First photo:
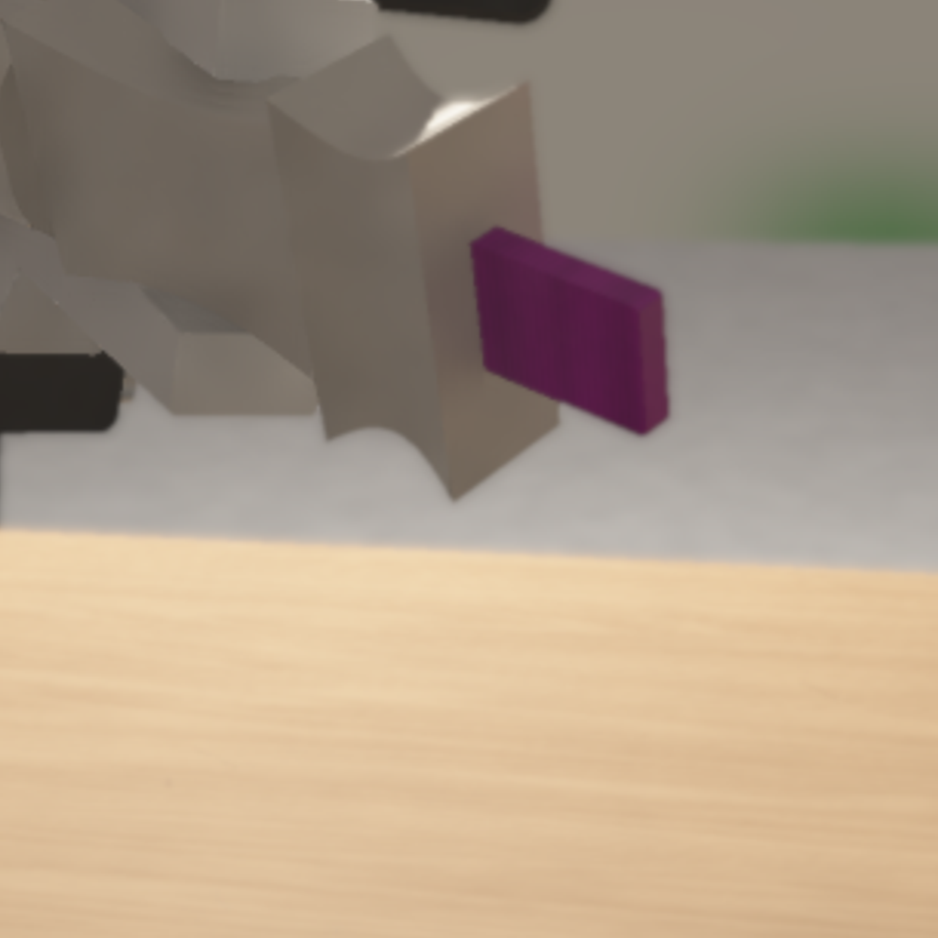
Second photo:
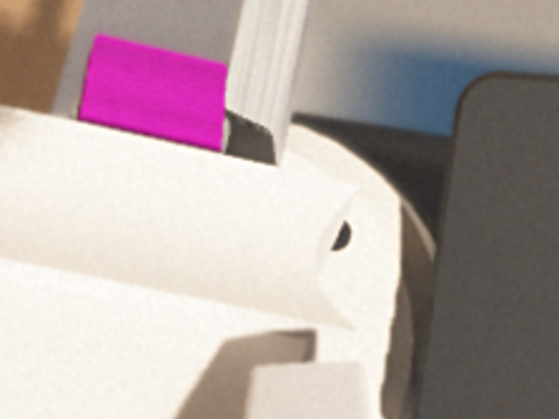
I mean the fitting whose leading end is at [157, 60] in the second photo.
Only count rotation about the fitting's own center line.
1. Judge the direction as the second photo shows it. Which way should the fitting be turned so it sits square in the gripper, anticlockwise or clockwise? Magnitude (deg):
Anticlockwise, 21.9°

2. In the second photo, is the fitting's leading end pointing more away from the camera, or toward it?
Away

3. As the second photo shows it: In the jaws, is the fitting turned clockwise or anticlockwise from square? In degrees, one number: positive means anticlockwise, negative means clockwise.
-21.9

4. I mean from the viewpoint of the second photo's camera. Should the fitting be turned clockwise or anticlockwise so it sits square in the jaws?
Anticlockwise
